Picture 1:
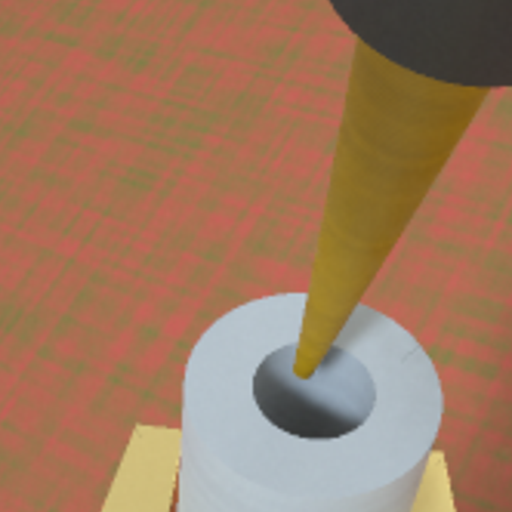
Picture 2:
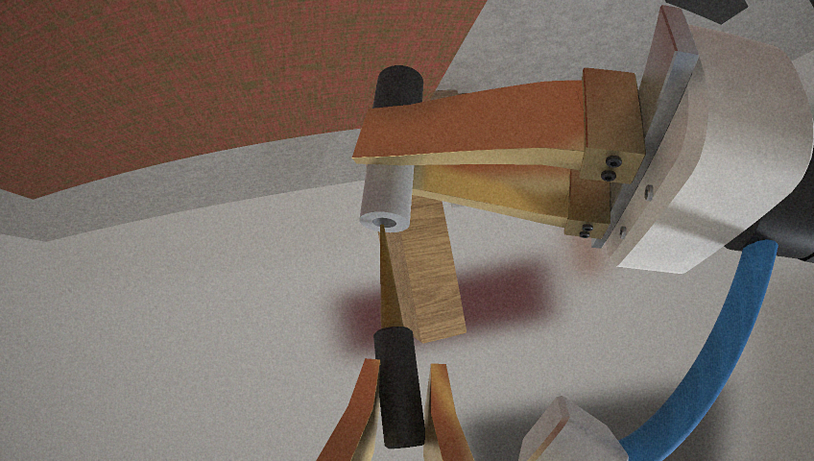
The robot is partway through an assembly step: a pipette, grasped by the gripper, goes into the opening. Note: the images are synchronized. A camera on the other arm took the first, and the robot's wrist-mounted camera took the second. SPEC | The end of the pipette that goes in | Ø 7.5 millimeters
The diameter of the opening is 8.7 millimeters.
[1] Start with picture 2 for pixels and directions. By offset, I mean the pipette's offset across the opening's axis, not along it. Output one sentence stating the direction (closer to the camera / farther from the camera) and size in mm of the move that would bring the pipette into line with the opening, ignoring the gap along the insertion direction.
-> Move it 1.3 mm closer to the camera.
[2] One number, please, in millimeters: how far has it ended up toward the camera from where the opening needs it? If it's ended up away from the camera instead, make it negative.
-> -1.3 mm
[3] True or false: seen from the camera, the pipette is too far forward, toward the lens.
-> False
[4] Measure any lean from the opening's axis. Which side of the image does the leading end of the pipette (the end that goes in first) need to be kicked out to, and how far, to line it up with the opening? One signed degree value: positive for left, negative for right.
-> -9.8°
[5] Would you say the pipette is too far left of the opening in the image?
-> Yes
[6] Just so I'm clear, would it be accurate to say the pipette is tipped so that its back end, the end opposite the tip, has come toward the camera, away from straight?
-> Yes
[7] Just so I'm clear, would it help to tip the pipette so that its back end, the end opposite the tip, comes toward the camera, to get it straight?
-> No
